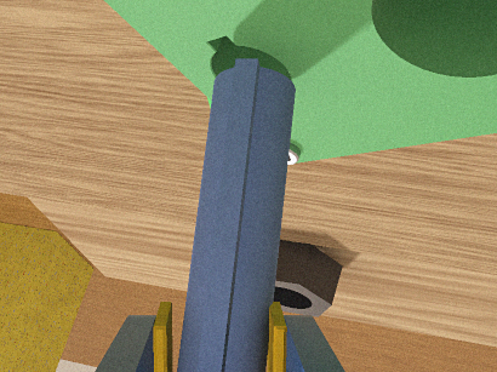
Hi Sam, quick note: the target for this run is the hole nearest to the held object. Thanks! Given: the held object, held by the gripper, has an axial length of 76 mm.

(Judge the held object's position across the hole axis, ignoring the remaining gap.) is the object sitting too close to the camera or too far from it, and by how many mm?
too close to the camera, 4 mm
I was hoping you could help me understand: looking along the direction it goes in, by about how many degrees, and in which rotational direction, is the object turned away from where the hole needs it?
31.7° clockwise
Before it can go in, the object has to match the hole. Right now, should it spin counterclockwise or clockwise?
counterclockwise
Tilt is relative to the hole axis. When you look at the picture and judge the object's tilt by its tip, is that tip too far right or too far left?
The tip is too far left.
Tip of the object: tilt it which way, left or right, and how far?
10.9° to the right
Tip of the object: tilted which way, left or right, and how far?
10.9° to the left
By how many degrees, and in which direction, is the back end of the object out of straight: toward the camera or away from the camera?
3.6°, away from the camera
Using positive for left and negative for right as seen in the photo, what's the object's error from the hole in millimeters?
-1 mm
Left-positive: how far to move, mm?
1 mm
